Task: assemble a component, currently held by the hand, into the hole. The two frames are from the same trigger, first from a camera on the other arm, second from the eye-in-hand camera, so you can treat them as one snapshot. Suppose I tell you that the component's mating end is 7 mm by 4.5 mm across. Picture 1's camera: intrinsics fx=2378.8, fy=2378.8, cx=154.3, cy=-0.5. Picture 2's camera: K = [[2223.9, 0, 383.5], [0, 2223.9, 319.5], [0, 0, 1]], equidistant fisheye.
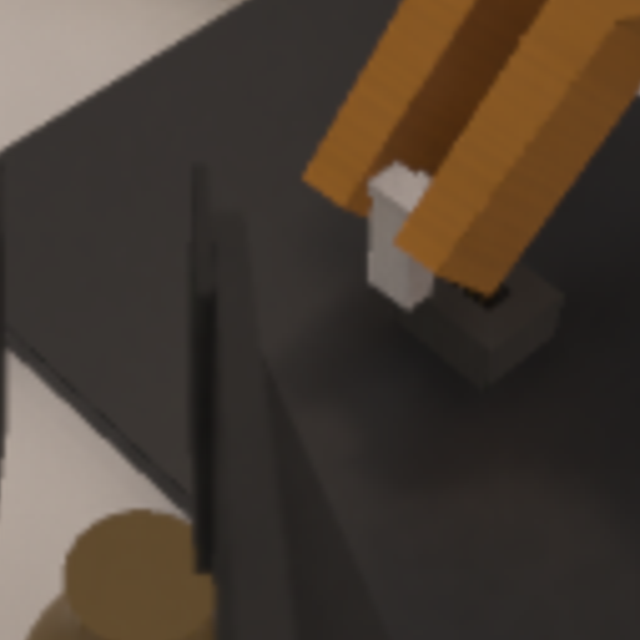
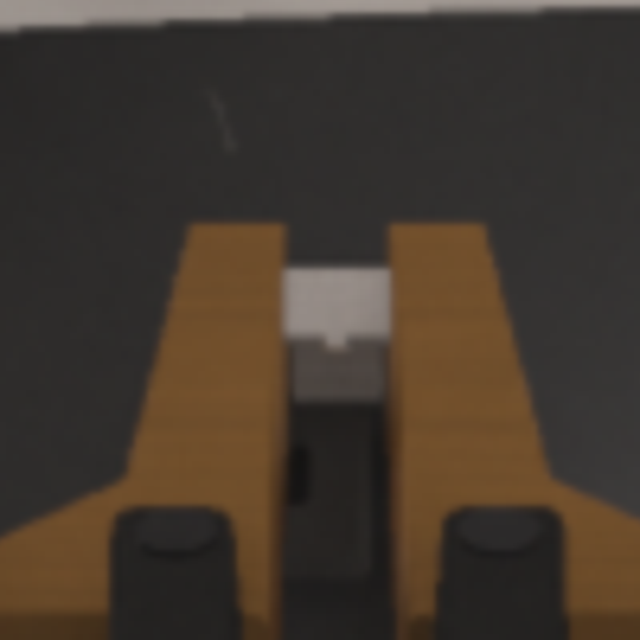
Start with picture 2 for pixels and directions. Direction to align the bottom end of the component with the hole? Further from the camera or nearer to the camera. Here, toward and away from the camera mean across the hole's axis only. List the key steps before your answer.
Picture 2: leading end at (337, 375), hole at (261, 475)
Picture 1: leading end at (399, 287), hole at (479, 284)
Let g be the gap along the axis, d the offset away from picture 2's camera, and s the offset to the right in picture 2
s ≈ 8.0 mm
In picture 2 it looks 5.2 mm out along the axis: 0.28 g + 0.96 d - 0.08 s = 5.2
In picture 1 it looks -2.3 mm out along the axis: 0.66 g - 0.72 d + 0.22 s = -2.3
Solving: g = 0.4 mm, d = 6.0 mm
Answer: Nearer
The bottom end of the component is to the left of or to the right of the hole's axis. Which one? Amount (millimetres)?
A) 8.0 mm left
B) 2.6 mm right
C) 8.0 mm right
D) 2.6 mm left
C
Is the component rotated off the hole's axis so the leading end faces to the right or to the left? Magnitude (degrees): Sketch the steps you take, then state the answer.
Leading end at (337, 375)
10 mm back along its center line: (337, 333)
If it were straight, that would be at (327, 334)
The difference has a component of 9.3 px to the right
At about 13.36 px/mm, that's 9.3 / 13.36 = 0.7 mm
Its top leans asin(0.7 / 10) = 4° that way, so its leading end points to the left
Answer: 4° left
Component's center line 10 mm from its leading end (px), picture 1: (403, 229)
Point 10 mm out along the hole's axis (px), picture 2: (247, 440)
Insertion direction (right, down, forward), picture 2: [0.05, 0.33, 0.94]
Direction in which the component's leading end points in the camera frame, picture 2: [-0.02, 0.33, 0.94]
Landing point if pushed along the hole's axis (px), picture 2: (337, 376)
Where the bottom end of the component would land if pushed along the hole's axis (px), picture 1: (399, 289)
